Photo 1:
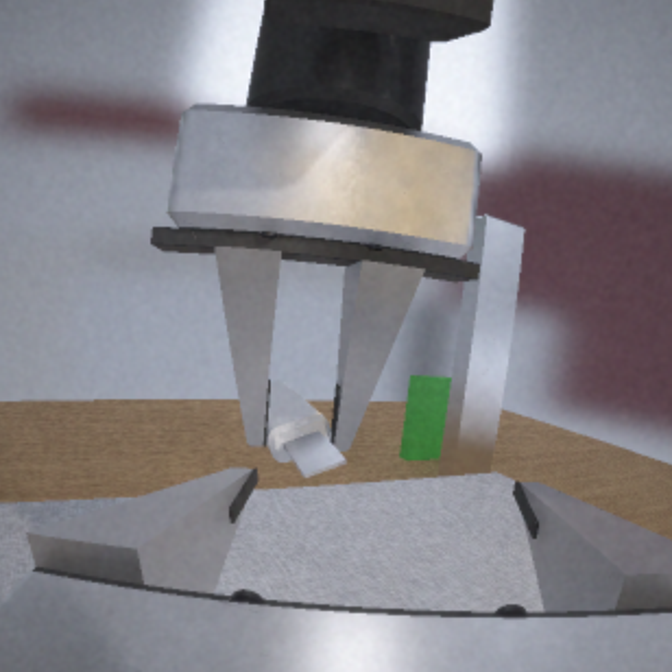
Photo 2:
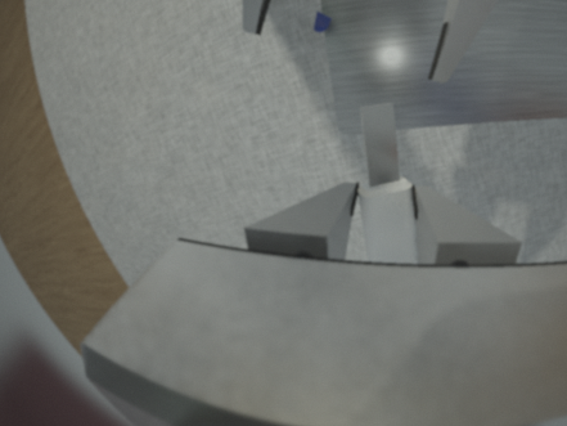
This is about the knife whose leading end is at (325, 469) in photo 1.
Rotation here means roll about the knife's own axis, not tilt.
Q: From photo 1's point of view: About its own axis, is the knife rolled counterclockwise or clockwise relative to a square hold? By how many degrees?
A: counterclockwise, 21°

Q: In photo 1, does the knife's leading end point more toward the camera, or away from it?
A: toward
